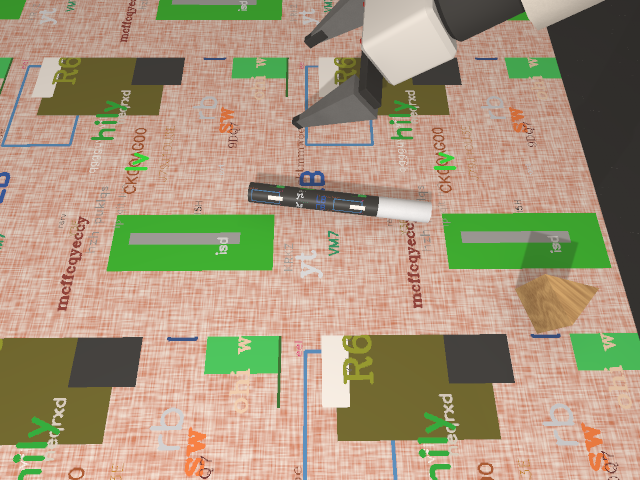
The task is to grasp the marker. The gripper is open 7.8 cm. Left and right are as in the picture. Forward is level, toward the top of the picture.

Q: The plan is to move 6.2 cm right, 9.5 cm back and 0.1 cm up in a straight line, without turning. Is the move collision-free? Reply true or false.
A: true
